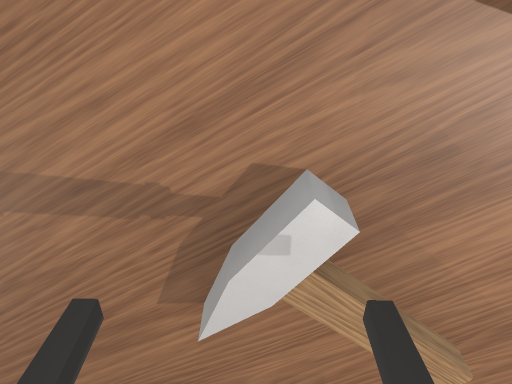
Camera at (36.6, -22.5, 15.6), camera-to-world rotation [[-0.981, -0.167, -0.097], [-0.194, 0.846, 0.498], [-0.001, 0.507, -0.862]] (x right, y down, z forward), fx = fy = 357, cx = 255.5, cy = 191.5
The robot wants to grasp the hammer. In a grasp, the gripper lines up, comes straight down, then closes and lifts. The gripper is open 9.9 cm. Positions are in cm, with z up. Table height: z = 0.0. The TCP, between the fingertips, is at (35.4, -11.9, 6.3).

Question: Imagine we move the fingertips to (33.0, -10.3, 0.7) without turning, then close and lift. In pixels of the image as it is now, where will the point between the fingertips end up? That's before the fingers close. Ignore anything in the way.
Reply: (277, 253)

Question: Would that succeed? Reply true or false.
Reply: true
